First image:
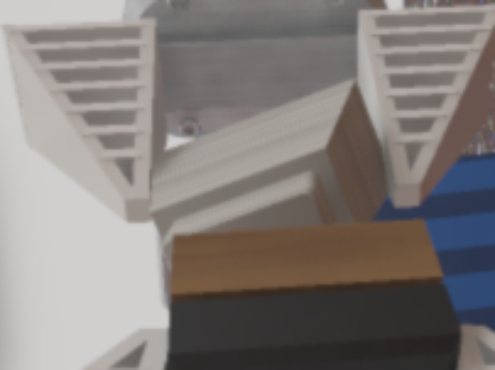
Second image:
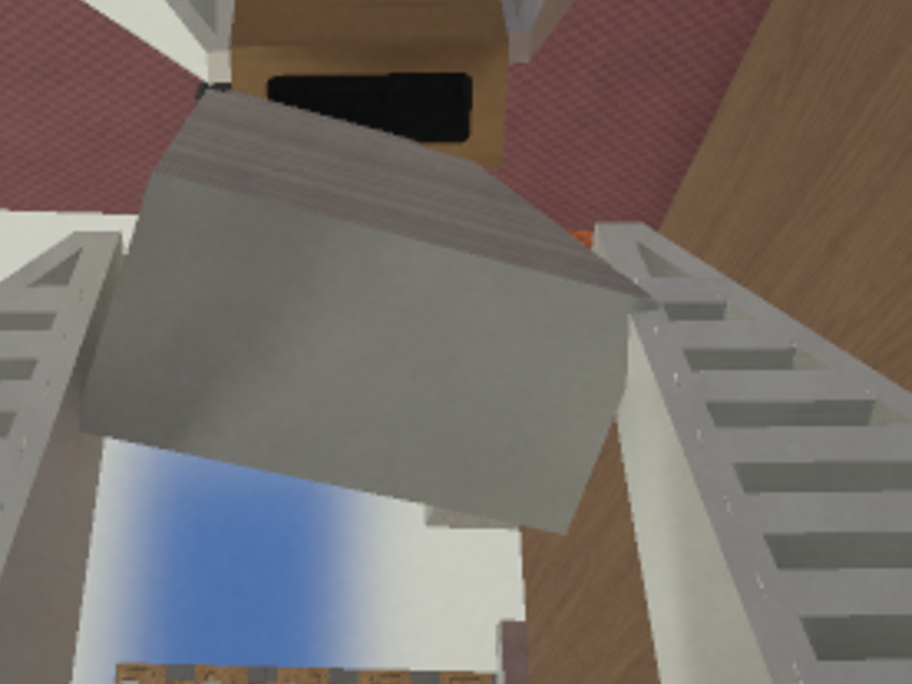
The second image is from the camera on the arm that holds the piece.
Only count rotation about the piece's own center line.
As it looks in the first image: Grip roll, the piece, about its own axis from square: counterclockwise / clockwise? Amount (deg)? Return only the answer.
counterclockwise, 19 degrees

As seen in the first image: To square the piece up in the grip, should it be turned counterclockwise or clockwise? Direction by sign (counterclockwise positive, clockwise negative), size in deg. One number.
-19

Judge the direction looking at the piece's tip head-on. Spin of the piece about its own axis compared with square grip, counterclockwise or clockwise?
counterclockwise
